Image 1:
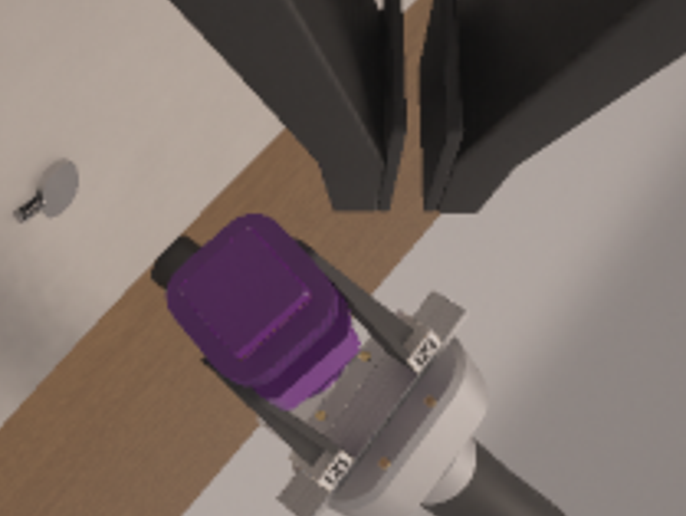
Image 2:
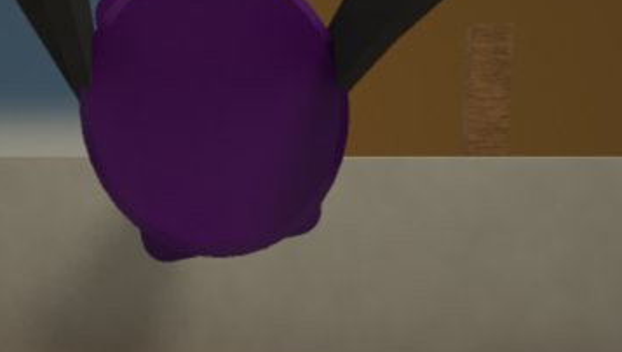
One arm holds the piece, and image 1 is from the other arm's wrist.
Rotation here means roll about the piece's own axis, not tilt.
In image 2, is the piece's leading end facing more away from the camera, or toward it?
away

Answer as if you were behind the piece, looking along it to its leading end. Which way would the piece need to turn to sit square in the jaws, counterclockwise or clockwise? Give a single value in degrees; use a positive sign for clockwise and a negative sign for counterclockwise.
+12

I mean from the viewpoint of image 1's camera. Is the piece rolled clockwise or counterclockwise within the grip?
clockwise
